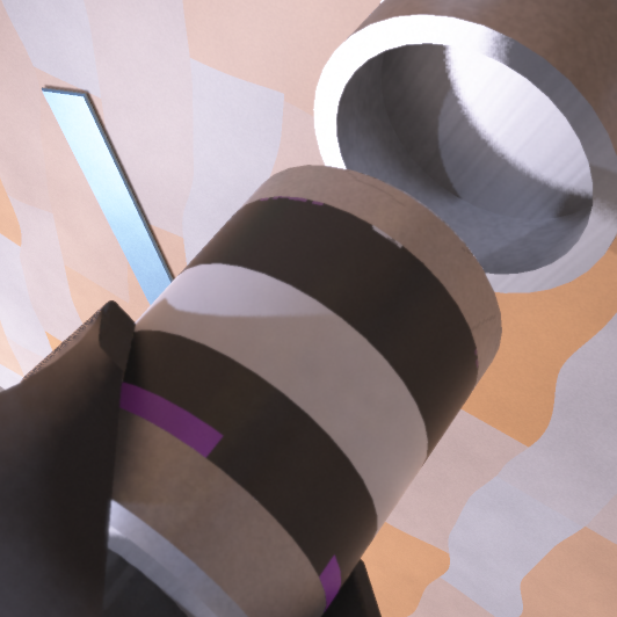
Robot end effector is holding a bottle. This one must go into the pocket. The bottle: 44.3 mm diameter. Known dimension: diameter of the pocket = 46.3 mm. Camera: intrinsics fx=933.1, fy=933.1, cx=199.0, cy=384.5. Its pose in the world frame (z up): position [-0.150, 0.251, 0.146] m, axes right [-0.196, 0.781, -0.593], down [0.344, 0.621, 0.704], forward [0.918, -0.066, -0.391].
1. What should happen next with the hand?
It's lined up and straight, so slide it straight in.
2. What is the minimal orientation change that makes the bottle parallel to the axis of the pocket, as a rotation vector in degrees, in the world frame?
[0, 0, 0]
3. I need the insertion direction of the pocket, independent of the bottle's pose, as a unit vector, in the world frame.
[0.00, 0.00, -1.00]
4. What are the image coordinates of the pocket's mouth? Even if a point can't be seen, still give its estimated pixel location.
(454, 168)
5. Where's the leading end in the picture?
(373, 274)
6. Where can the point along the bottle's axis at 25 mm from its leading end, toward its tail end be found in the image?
(283, 388)
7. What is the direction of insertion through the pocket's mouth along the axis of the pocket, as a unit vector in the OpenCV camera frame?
[0.59, -0.70, 0.39]
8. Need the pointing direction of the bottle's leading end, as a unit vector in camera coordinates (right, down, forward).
[0.59, -0.70, 0.39]
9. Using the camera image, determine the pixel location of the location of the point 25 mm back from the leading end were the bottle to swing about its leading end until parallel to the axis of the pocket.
(283, 388)
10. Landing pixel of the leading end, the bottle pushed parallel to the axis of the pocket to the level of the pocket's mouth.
(456, 169)
